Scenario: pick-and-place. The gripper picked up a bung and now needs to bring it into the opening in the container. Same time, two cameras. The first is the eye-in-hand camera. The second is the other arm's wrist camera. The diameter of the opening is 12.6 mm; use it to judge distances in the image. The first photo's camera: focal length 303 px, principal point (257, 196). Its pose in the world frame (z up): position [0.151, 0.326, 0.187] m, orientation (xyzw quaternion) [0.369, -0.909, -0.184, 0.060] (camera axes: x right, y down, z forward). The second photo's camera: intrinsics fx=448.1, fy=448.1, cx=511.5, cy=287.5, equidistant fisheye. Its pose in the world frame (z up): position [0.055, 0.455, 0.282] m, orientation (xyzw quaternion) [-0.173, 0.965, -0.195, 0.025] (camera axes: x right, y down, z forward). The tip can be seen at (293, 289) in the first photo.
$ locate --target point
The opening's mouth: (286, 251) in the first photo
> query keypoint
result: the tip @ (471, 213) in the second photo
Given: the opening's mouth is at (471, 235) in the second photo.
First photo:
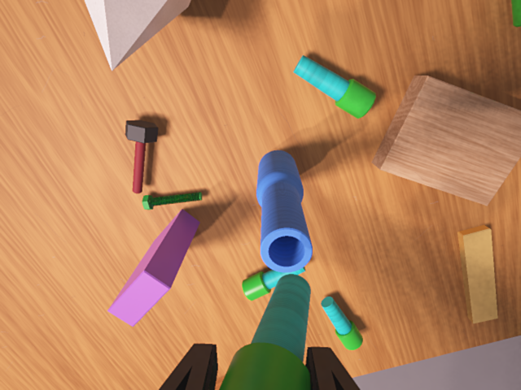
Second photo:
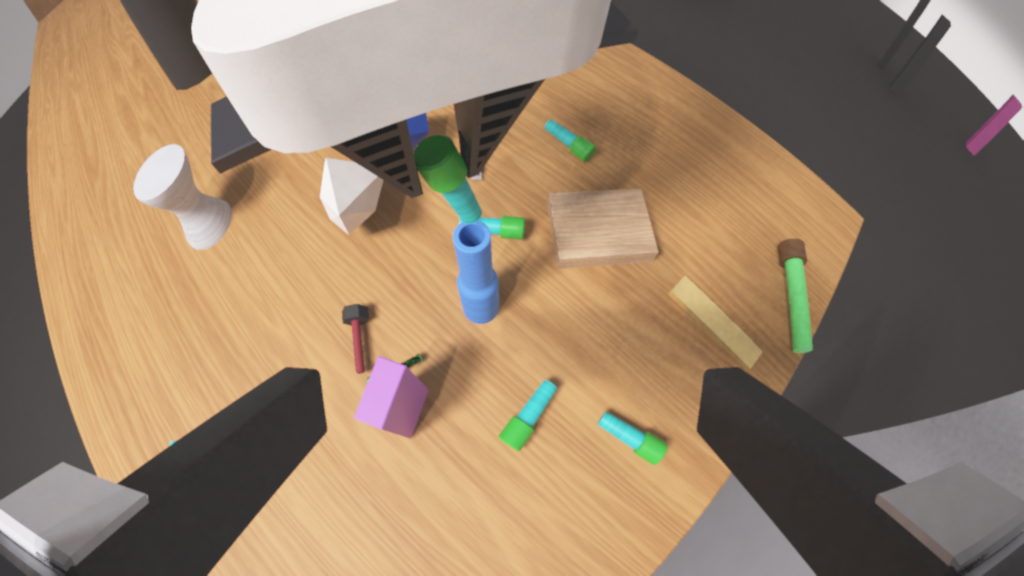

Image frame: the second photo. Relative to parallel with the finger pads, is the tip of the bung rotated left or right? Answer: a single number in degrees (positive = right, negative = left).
14

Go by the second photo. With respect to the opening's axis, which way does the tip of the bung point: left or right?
right

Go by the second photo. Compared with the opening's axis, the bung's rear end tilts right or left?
left
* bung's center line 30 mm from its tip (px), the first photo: (270, 376)
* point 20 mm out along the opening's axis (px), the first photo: (290, 290)
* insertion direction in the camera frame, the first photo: [0.03, -0.38, 0.93]
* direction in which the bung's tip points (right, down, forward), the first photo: [0.26, -0.29, 0.92]
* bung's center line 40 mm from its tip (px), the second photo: (437, 159)
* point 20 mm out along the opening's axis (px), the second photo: (468, 212)
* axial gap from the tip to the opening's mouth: 19 mm
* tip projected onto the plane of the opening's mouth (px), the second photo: (473, 235)
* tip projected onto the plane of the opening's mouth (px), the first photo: (288, 252)

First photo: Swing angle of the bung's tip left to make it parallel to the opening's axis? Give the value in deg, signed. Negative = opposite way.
13

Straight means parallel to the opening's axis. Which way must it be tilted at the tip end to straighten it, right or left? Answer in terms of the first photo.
left
